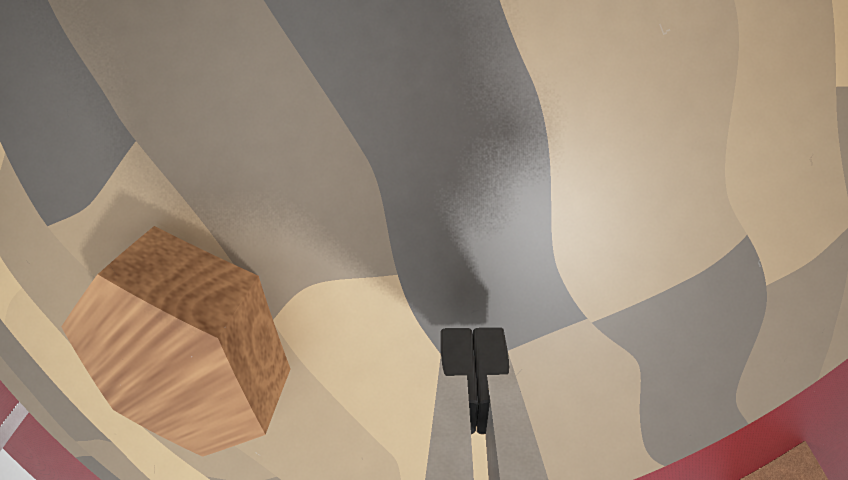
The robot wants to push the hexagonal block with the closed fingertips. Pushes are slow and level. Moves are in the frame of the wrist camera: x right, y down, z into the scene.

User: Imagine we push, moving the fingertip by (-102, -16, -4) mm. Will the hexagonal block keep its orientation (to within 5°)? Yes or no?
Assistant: No

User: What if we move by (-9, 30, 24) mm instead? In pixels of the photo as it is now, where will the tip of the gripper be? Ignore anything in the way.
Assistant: (436, 407)

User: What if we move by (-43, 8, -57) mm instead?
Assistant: (257, 460)

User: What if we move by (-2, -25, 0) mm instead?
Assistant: (467, 258)
